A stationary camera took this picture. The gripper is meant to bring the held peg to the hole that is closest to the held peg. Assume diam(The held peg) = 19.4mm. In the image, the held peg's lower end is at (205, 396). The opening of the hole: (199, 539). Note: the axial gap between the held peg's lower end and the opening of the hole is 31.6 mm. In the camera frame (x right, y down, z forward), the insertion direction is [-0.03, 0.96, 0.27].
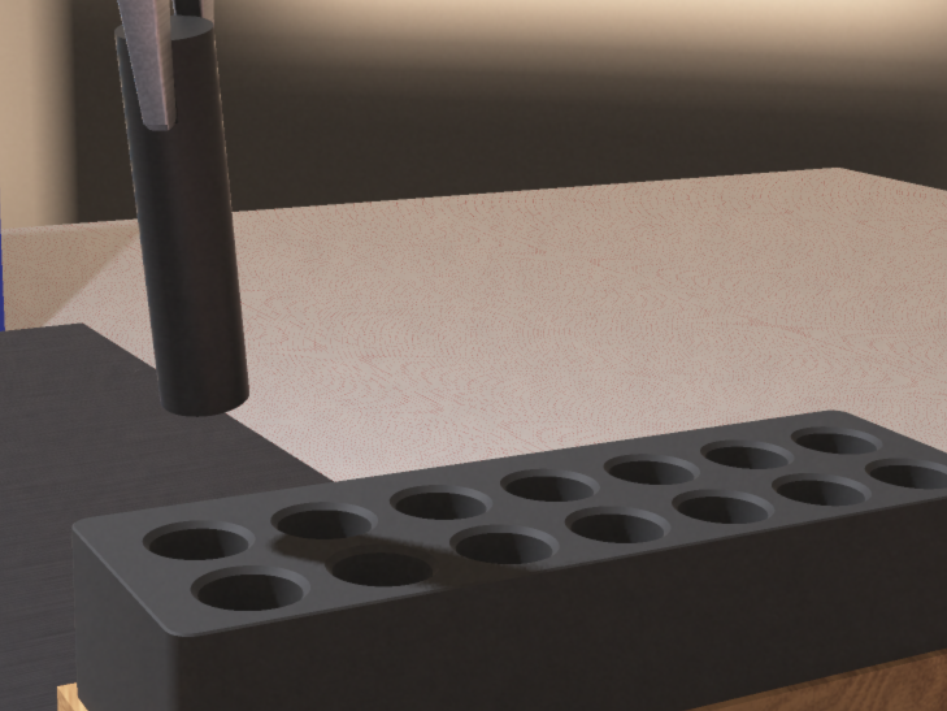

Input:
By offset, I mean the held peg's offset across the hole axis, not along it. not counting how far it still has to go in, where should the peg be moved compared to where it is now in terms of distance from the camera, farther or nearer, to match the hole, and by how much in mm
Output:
nearer, 4.4 mm

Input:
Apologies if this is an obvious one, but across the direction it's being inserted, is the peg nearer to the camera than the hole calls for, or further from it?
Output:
further

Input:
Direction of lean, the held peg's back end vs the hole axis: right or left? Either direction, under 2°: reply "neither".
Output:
left

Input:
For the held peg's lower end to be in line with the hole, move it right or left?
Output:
left

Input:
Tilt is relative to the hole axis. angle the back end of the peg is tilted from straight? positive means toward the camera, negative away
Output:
+10°

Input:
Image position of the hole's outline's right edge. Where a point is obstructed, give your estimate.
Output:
(248, 538)

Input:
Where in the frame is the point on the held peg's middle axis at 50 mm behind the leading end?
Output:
(180, 179)

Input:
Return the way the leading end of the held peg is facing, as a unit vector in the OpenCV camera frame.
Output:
[0.03, 0.90, 0.44]

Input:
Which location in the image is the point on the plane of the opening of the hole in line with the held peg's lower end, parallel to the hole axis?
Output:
(206, 532)
